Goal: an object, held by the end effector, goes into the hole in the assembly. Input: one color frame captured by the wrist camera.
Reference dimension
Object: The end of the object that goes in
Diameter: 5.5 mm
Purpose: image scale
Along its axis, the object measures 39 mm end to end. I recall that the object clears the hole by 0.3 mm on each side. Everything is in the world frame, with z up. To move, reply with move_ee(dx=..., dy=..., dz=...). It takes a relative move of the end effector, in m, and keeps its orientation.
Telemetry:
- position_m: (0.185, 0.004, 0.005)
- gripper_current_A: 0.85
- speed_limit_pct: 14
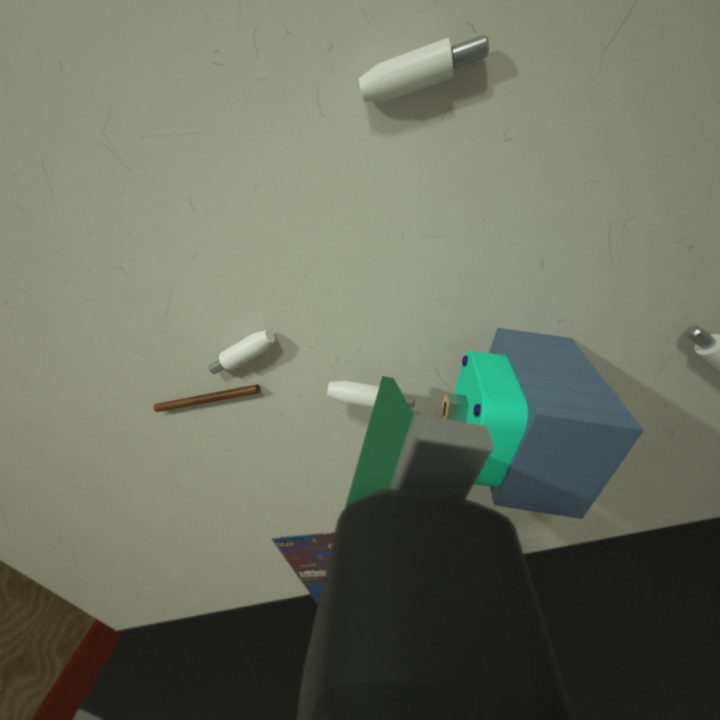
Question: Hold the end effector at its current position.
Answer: move_ee(dx=0.000, dy=0.000, dz=0.000)
